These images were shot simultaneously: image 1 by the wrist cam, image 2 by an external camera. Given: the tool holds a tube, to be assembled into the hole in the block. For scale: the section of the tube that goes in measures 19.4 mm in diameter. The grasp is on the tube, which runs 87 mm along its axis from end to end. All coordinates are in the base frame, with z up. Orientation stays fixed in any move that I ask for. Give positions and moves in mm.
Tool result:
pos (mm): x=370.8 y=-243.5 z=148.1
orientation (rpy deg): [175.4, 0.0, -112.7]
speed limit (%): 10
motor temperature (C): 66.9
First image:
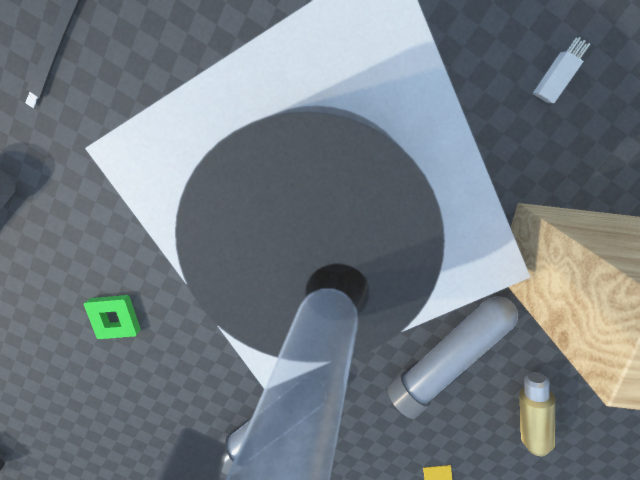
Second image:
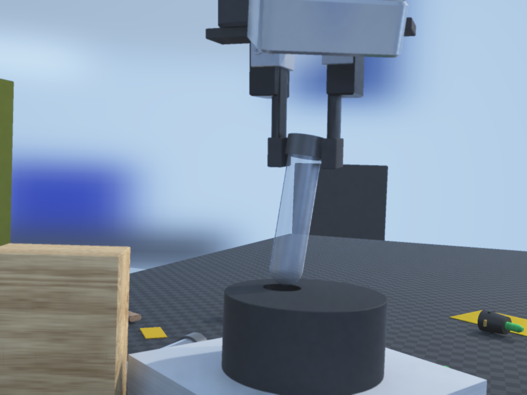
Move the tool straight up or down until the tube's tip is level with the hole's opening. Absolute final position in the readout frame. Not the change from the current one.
x=370.8 y=-243.5 z=147.2
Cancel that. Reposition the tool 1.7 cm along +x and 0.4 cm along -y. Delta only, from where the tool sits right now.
x=17.0 y=-4.0 z=0.0
